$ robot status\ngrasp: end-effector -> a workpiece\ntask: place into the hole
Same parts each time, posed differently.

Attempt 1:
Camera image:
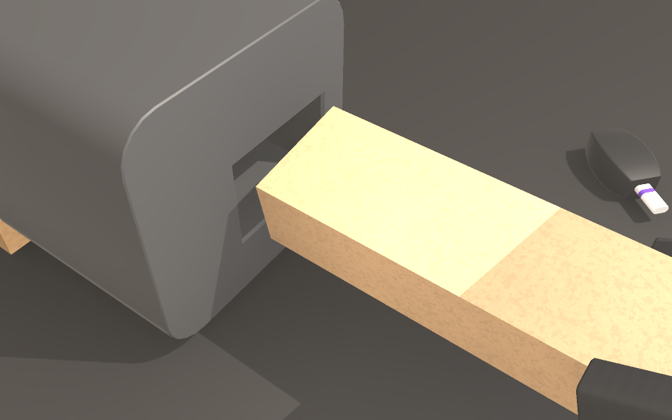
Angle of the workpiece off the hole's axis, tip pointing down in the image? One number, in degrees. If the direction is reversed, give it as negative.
-1
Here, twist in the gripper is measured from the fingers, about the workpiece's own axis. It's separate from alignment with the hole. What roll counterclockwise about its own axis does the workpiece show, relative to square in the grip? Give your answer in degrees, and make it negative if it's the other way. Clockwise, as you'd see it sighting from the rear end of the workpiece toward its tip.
17
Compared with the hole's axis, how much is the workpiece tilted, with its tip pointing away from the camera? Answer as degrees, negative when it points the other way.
1
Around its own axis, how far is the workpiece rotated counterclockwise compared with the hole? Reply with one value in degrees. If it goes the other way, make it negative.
10
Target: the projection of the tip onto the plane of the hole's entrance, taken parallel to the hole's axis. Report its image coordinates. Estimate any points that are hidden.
[281, 162]
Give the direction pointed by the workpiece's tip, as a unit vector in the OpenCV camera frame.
[-0.81, -0.42, 0.41]

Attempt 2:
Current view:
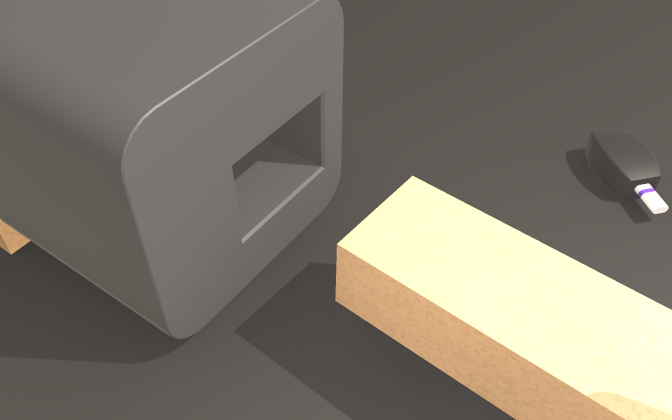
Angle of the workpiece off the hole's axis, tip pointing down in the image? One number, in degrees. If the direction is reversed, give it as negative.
-3
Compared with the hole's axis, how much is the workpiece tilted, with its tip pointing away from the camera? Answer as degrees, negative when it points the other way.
2
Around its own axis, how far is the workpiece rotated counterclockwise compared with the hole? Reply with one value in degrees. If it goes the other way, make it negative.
-1
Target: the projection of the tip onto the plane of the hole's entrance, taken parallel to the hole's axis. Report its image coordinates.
[284, 191]
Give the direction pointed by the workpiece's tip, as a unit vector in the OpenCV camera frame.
[-0.78, -0.45, 0.44]

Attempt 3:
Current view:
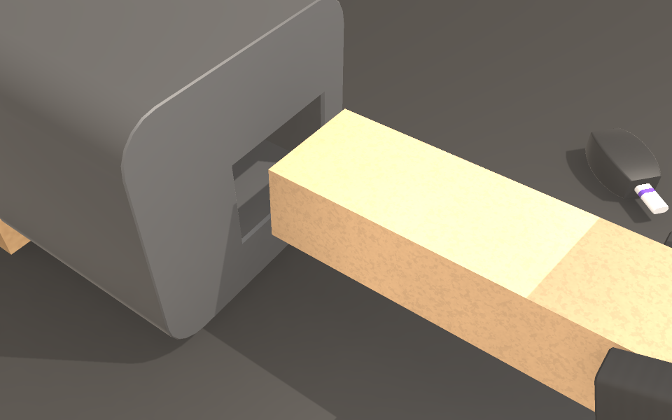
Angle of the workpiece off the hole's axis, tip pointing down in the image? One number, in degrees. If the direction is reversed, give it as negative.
0
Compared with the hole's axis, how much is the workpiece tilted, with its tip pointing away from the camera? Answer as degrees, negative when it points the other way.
0
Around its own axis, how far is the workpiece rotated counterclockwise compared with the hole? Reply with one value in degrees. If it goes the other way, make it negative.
-2
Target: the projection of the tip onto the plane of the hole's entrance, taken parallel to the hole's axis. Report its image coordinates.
[283, 158]
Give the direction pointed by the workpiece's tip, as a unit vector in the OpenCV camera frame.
[-0.82, -0.41, 0.41]

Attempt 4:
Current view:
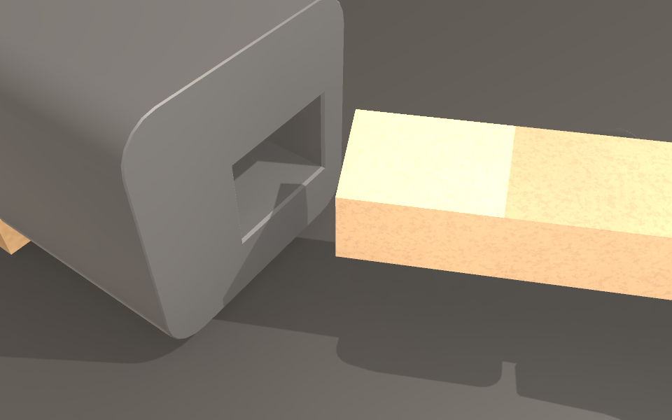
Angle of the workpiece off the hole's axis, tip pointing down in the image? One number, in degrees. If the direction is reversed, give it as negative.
19
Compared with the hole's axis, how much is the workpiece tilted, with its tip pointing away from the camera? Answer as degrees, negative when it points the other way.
-18
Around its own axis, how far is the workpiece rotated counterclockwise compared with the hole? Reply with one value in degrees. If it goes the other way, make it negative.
3
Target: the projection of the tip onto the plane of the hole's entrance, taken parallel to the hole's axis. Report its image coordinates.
[287, 153]
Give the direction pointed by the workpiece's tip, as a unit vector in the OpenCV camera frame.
[-0.99, -0.12, 0.11]
